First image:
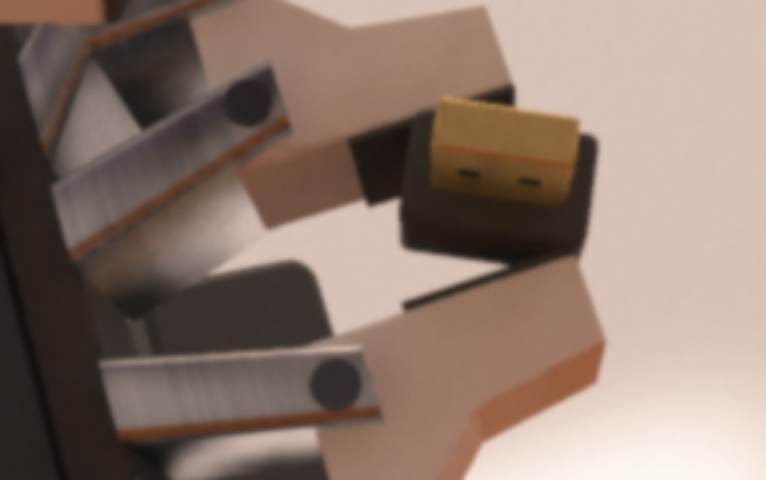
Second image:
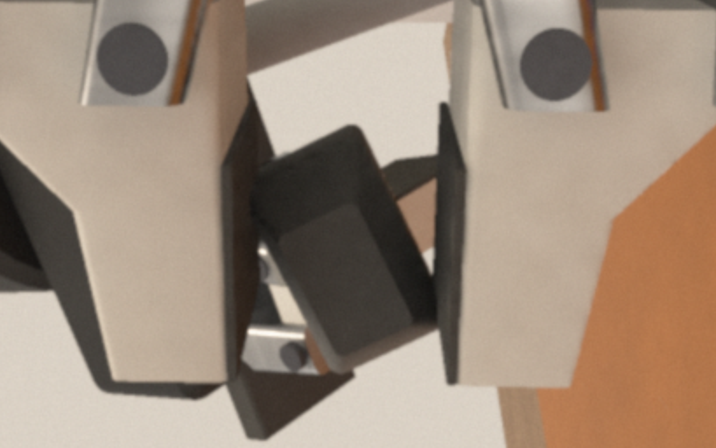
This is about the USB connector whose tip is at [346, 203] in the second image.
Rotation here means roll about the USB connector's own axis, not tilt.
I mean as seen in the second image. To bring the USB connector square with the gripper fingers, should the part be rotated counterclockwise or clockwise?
clockwise
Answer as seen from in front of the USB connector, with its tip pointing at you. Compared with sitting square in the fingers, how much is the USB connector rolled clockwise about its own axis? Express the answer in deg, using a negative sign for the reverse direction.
+26.8
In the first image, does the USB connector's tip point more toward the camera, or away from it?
toward
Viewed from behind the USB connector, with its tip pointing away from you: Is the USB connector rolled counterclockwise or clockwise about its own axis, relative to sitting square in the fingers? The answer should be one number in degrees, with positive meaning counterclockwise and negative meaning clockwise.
+26.8
